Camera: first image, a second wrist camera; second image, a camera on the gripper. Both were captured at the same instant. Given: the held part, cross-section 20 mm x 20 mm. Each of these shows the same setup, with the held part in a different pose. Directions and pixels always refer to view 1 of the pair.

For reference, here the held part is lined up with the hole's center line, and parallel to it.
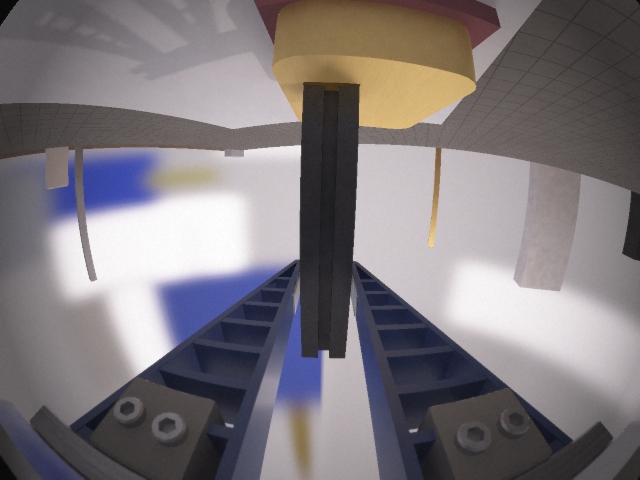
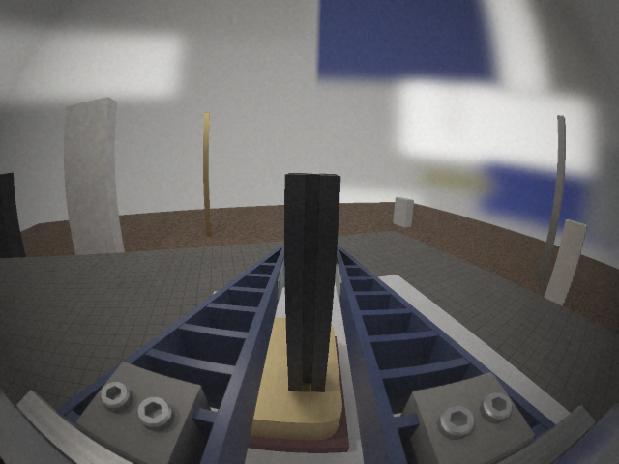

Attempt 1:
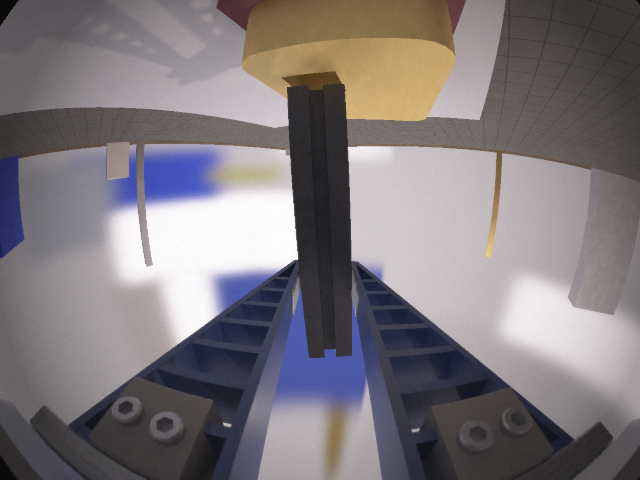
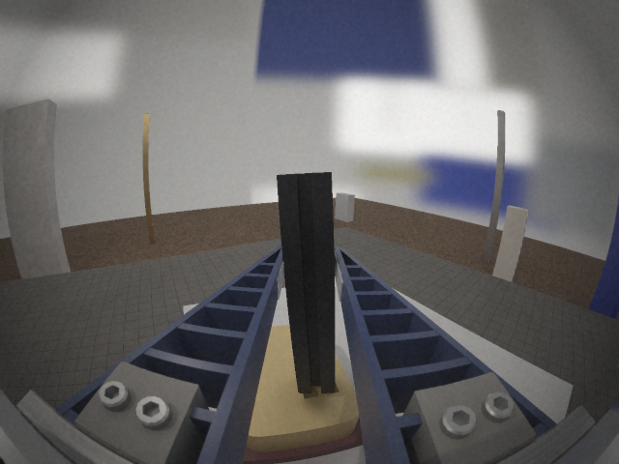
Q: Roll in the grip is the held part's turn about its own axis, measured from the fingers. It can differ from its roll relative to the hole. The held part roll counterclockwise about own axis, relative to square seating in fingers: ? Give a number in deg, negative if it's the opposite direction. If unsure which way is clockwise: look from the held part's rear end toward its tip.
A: -2
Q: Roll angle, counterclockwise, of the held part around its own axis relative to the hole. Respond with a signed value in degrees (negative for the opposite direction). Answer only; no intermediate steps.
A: -17
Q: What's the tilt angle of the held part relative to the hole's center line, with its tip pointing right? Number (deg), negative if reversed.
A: -5
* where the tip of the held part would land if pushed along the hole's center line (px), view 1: (316, 81)

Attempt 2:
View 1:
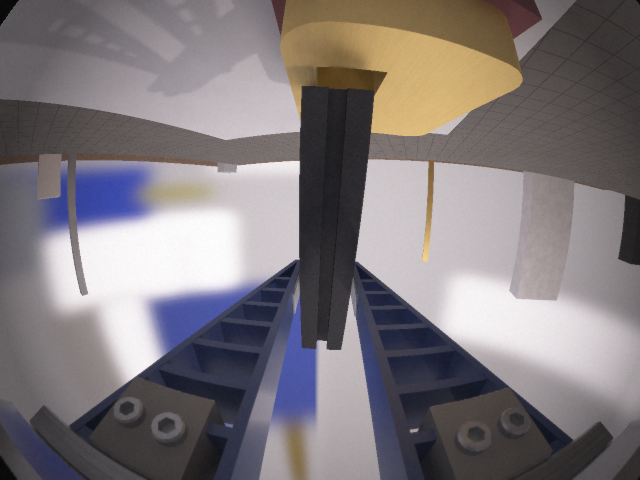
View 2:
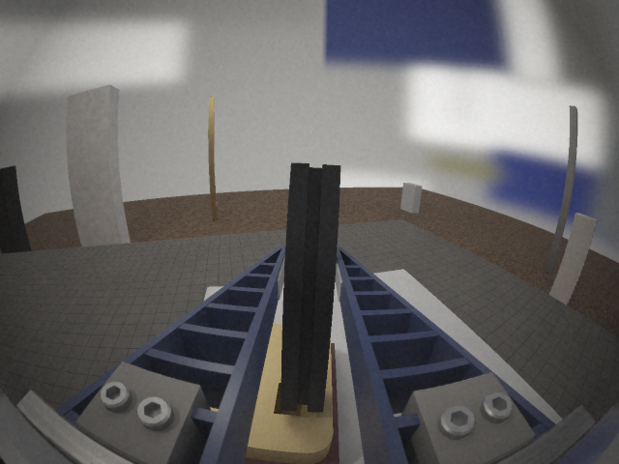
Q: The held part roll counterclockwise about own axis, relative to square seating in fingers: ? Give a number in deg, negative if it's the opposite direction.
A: 0
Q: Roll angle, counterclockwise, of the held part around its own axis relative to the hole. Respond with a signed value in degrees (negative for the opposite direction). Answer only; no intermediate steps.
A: +2
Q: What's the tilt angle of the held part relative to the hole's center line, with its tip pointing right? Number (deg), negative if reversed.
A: +3
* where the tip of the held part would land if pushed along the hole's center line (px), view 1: (337, 79)

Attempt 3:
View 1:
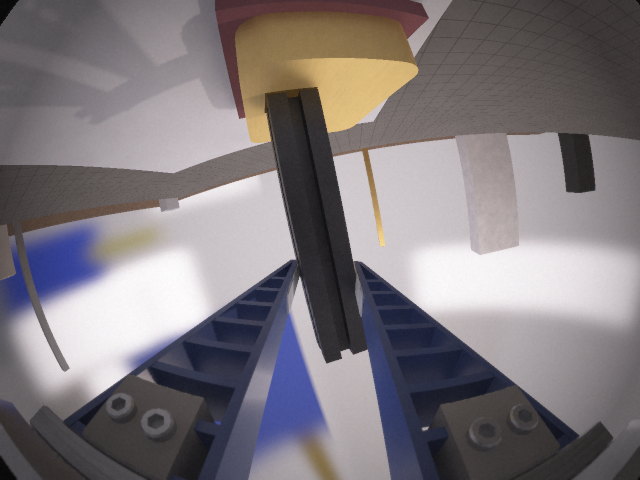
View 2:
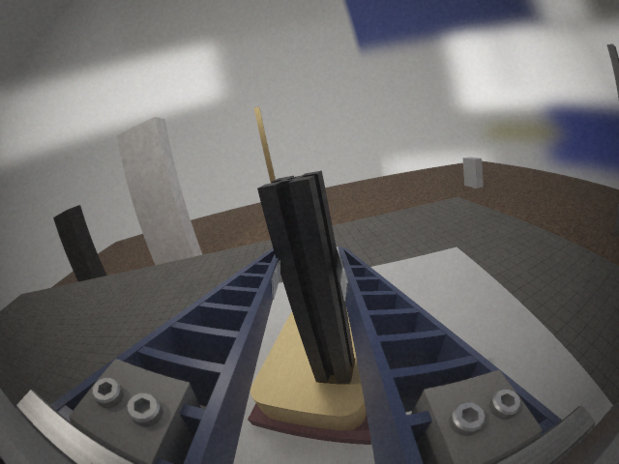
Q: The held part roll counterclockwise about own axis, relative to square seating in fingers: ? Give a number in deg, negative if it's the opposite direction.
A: -15
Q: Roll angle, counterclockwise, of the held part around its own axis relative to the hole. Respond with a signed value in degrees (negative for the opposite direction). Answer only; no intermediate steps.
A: 0
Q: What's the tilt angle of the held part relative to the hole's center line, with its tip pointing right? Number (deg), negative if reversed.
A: 0
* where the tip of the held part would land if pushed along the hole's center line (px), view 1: (289, 100)

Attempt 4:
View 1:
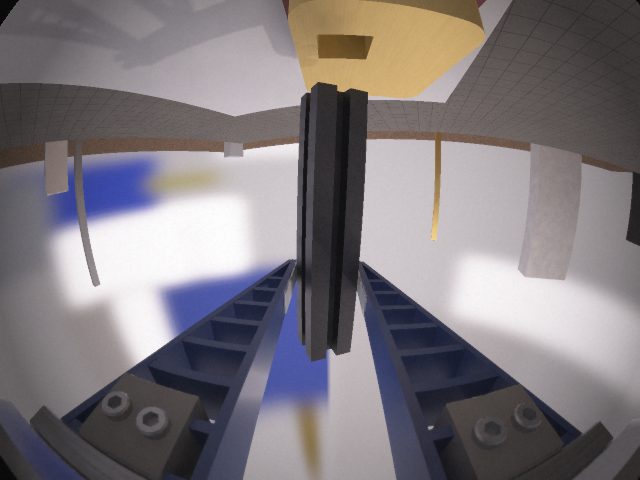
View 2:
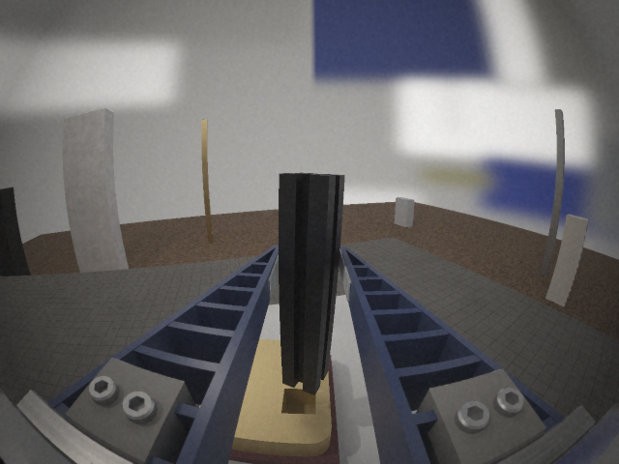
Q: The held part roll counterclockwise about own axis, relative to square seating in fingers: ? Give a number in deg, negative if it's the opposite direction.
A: -23
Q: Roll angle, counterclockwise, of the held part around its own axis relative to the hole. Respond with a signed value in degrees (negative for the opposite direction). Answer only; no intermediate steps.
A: -23
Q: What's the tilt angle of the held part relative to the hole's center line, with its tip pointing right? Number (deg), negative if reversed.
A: +3
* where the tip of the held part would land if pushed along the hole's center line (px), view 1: (332, 51)
